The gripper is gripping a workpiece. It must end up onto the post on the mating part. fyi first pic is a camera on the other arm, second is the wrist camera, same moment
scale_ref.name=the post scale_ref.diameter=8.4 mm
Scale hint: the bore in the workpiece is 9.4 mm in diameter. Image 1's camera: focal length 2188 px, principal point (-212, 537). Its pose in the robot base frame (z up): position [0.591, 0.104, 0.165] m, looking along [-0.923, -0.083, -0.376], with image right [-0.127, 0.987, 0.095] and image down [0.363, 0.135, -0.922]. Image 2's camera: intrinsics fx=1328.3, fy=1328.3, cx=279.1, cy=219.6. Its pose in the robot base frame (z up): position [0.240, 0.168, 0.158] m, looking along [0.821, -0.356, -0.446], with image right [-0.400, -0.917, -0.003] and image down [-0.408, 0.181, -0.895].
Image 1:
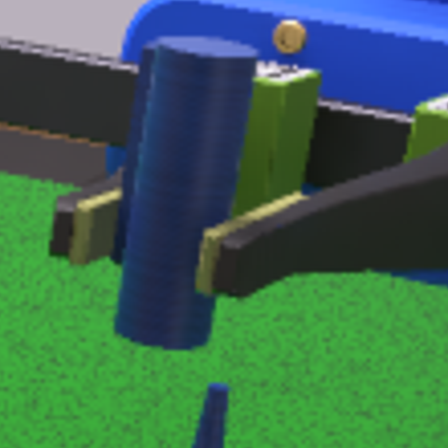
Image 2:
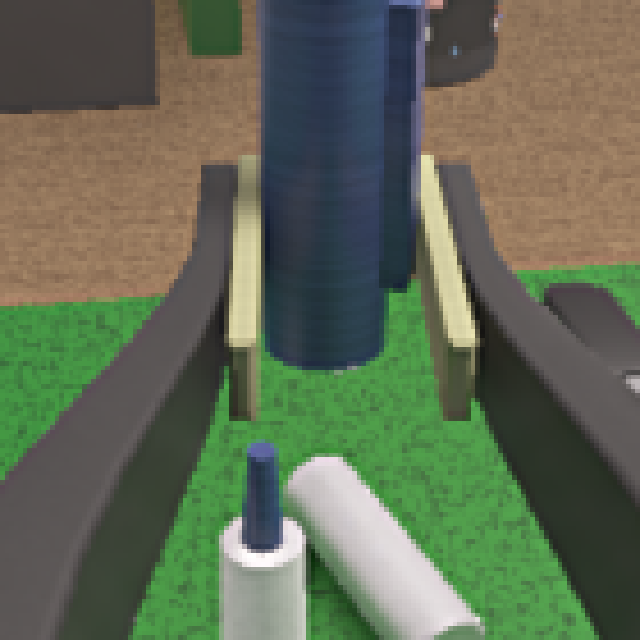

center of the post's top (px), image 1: (218, 386)
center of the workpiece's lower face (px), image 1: (161, 335)
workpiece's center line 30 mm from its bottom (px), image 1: (201, 85)
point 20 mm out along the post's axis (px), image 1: (247, 227)
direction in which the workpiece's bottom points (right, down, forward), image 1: [-0.09, 0.91, 0.39]
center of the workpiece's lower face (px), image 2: (324, 341)
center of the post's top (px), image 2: (261, 450)
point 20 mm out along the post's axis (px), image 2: (259, 253)
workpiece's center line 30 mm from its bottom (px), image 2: (326, 28)
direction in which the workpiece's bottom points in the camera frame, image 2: [0.01, 0.90, 0.43]
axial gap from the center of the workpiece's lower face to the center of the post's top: 6.8 mm
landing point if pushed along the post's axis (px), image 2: (323, 402)
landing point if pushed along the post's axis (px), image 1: (152, 388)

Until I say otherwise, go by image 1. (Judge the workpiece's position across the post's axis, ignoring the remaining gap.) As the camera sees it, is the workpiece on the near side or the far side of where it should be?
the near side

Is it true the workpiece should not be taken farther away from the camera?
No

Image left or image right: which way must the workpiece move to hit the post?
Image right

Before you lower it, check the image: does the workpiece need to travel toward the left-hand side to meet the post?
No

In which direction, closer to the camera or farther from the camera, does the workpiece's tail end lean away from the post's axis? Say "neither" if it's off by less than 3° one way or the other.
neither
